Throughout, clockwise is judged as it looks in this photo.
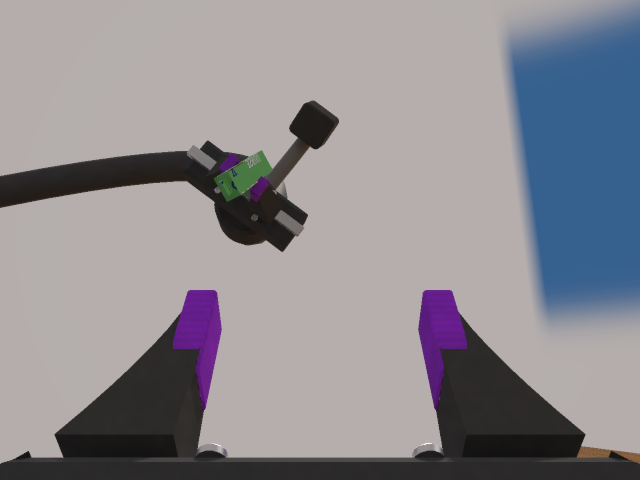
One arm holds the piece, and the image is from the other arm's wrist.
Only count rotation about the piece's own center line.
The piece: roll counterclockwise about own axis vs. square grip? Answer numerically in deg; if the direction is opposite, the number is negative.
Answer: -27
